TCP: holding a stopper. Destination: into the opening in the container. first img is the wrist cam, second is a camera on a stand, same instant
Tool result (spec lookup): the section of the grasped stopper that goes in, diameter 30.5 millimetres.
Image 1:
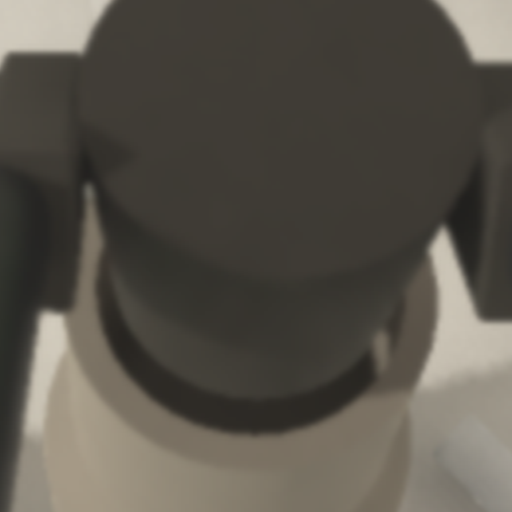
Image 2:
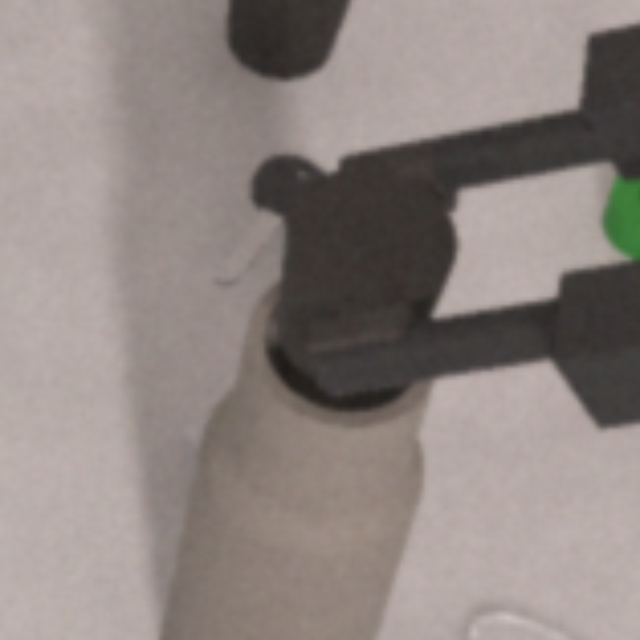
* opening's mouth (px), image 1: (250, 285)
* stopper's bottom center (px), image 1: (253, 264)
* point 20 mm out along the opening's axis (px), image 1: (264, 191)
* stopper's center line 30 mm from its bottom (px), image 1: (278, 103)
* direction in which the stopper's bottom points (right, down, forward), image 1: [-0.02, 0.53, 0.85]
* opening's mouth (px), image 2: (343, 345)
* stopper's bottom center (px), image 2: (347, 330)
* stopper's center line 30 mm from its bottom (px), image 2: (371, 240)
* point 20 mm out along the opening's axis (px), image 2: (358, 286)
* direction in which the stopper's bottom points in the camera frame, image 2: [-0.06, 0.62, 0.78]
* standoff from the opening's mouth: 5 mm
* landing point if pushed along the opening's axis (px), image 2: (343, 345)
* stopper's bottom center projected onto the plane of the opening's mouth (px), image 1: (250, 285)

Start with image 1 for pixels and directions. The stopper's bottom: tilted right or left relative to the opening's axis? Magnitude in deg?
0°
